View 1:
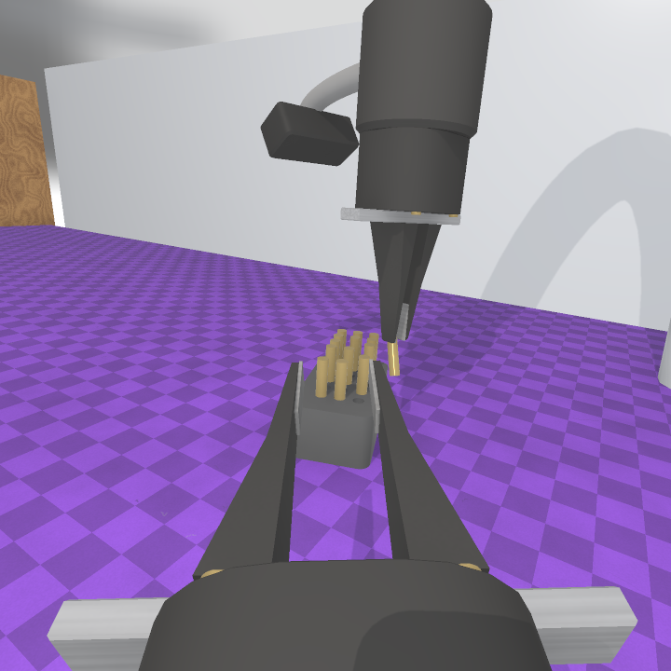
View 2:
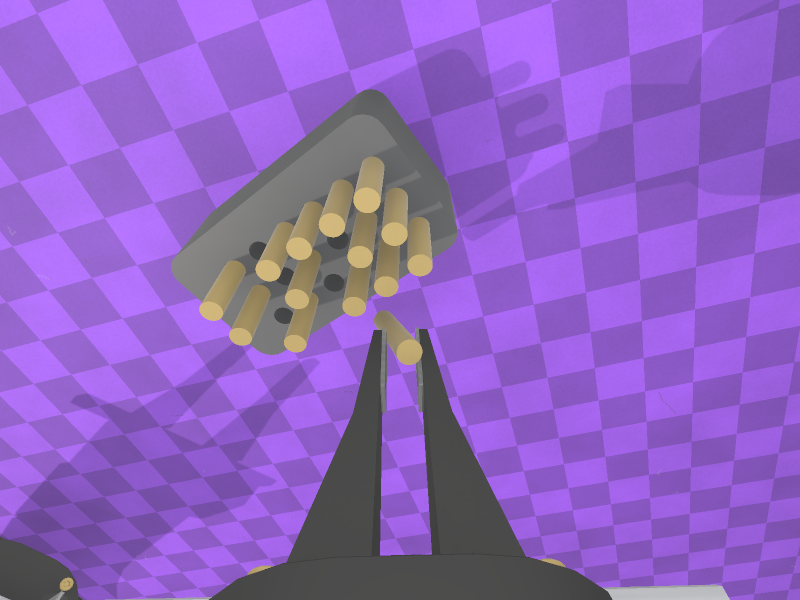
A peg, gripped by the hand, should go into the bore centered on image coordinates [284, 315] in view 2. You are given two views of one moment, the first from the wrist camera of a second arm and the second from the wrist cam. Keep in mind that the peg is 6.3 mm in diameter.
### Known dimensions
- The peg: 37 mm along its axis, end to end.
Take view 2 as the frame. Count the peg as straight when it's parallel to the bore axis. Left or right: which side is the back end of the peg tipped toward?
Right
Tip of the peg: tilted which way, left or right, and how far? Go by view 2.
6° to the left
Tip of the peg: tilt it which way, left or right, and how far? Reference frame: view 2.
6° to the right
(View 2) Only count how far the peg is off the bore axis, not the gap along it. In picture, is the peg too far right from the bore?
Yes
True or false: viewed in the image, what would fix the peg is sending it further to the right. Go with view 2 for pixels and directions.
False
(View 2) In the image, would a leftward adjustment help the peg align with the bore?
Yes
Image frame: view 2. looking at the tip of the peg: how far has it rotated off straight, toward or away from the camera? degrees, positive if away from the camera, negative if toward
+26°
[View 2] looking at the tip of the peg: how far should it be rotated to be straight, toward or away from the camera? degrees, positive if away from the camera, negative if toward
-26°
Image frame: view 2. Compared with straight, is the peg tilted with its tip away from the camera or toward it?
It's tilted with its tip away from the camera.
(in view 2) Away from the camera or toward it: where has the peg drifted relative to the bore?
Toward it
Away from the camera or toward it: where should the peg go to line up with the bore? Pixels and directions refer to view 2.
Away from it
